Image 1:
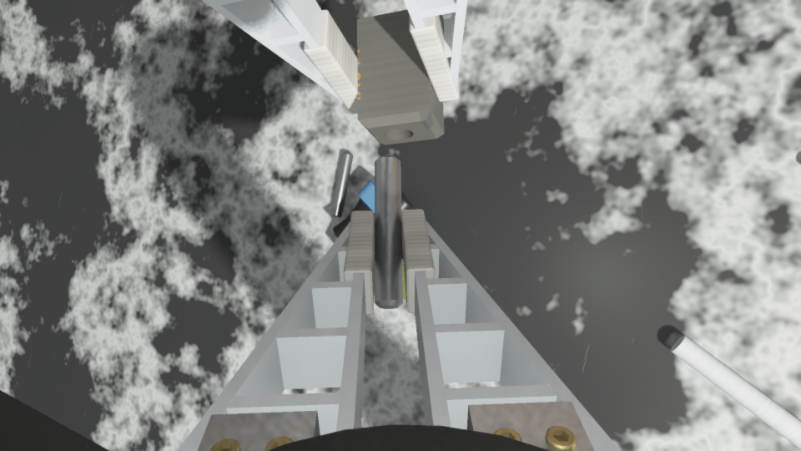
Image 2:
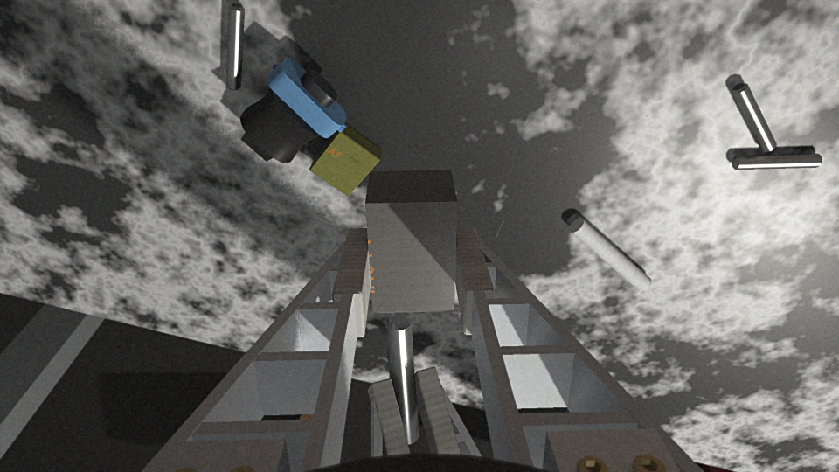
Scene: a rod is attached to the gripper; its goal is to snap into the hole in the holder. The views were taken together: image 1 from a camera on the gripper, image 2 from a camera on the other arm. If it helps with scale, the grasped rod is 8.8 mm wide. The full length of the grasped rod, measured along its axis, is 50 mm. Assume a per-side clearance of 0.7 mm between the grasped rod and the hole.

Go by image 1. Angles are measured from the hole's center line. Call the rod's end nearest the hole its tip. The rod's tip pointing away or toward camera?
away
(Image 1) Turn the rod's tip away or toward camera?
toward
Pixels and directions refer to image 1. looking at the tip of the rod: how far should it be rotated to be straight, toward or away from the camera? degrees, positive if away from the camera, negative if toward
-8°
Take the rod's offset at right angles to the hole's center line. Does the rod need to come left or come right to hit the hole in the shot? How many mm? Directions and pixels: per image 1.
Right, 3.8 mm
